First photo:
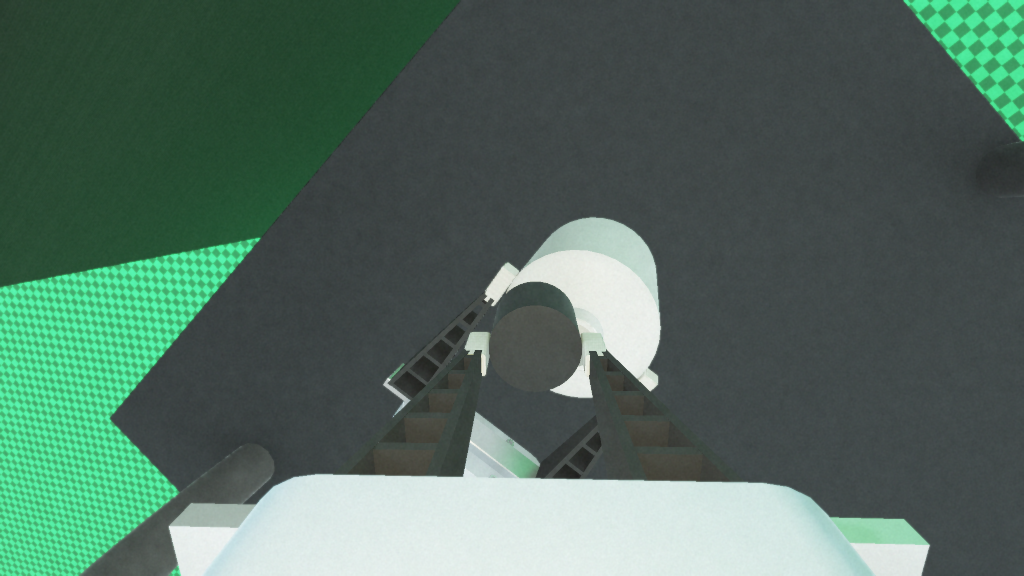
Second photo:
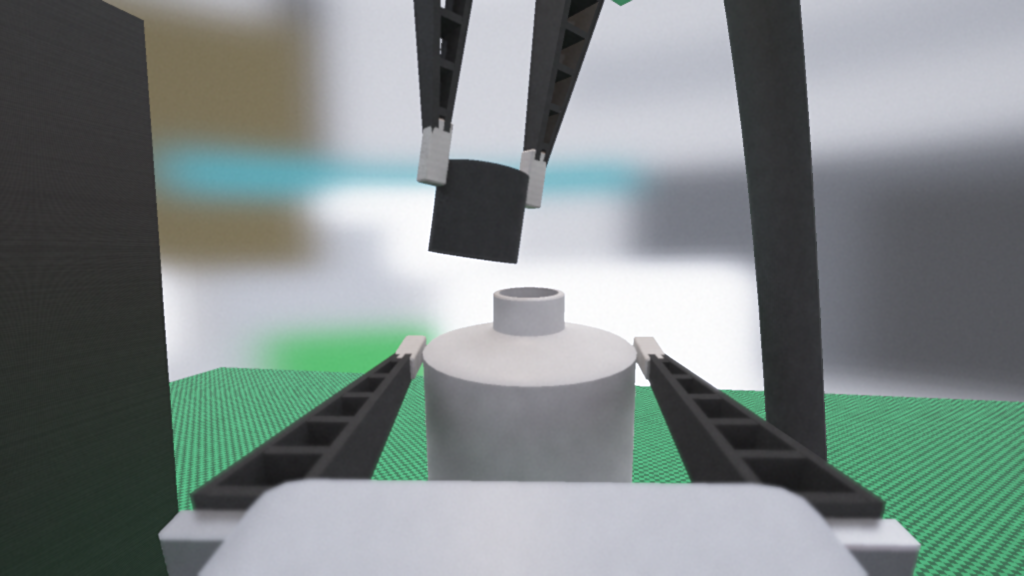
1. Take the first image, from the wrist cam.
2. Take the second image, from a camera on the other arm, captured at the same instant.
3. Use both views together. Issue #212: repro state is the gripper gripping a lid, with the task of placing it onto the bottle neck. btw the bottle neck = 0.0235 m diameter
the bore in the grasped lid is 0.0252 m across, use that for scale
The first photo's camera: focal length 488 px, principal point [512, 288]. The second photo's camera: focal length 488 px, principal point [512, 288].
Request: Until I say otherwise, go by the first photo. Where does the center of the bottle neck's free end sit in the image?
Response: [571, 345]
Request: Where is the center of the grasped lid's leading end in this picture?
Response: [535, 319]
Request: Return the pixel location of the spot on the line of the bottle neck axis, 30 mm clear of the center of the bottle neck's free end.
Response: [559, 382]
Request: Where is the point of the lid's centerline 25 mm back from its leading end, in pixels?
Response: [535, 345]
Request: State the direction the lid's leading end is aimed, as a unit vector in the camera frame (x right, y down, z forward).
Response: [0.05, -0.28, 0.96]
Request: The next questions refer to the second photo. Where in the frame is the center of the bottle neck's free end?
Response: [528, 292]
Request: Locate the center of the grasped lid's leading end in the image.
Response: [472, 258]
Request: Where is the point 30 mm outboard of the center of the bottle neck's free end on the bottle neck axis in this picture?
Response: [528, 197]
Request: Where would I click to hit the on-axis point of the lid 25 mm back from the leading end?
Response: [482, 182]
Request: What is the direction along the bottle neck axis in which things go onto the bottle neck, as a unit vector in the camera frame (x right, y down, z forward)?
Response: [0.01, 0.98, 0.18]
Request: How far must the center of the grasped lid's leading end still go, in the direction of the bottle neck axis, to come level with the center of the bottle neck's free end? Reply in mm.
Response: 10.6 mm
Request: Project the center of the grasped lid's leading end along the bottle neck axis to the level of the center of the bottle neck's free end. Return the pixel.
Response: [473, 289]
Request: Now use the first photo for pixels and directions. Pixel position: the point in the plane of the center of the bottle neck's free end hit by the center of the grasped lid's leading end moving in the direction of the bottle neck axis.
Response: [540, 309]
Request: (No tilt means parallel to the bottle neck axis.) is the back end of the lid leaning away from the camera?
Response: no
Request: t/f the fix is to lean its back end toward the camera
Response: false
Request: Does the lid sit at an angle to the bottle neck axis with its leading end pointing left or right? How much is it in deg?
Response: left, 10 deg
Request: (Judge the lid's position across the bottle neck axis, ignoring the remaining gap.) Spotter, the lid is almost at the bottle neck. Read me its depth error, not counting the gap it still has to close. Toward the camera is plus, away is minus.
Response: +9.0 mm
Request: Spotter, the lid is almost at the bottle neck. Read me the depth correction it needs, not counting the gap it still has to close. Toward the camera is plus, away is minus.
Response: -9.0 mm
